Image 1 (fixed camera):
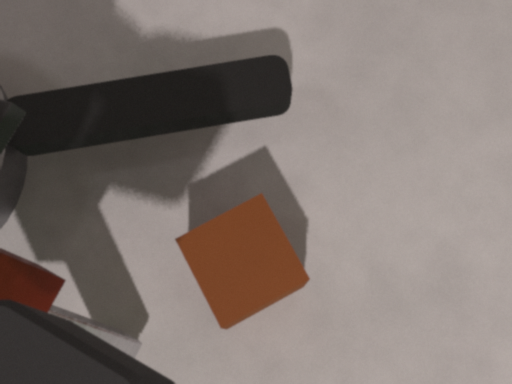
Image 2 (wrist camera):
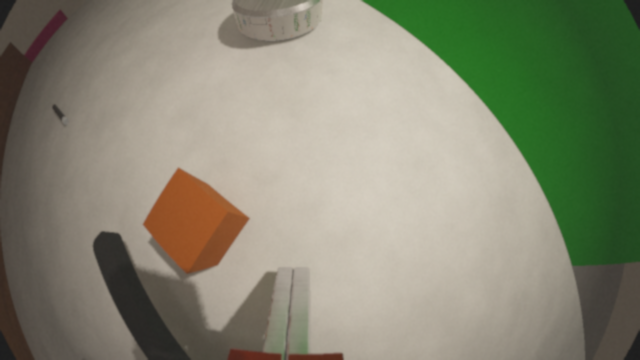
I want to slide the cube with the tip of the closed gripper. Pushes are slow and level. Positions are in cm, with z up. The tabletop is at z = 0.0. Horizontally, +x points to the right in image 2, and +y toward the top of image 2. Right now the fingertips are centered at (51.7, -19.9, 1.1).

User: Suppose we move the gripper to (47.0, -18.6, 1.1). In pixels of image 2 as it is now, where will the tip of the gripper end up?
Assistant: (215, 247)

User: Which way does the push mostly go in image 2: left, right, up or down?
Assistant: left

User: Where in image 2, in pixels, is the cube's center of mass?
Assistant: (197, 221)

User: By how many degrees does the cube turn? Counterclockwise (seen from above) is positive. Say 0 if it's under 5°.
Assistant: -19
